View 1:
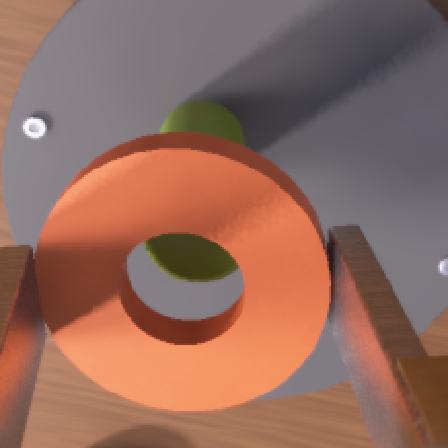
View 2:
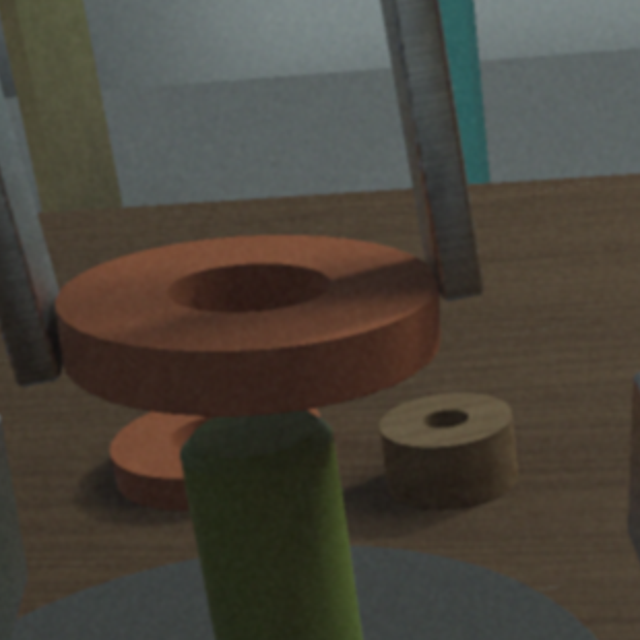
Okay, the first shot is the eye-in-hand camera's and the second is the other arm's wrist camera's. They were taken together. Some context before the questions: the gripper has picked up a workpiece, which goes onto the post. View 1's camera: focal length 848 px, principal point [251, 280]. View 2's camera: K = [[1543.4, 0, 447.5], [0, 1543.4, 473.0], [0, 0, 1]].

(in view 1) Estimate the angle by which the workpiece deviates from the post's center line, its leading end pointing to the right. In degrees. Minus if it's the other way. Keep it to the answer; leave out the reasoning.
5

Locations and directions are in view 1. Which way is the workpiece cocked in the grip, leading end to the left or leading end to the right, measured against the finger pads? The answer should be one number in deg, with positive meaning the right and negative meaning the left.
8

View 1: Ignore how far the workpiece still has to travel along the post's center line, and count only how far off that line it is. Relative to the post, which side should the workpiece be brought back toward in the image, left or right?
Right

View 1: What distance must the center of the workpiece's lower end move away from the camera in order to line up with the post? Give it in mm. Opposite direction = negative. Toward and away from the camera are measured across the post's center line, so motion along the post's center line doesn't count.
-1

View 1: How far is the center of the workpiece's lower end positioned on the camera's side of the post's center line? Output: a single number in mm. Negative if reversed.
-1
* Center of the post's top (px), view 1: [198, 237]
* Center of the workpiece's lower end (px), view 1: [187, 268]
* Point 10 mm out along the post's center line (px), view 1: [197, 259]
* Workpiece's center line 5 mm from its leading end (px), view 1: [184, 280]
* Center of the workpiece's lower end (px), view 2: [254, 347]
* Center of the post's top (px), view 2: [254, 430]
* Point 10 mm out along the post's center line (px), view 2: [244, 368]
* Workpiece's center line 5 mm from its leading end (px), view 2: [251, 314]
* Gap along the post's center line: 13 mm
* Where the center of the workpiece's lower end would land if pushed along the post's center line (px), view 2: [267, 427]
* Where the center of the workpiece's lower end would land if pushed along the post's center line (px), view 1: [188, 240]
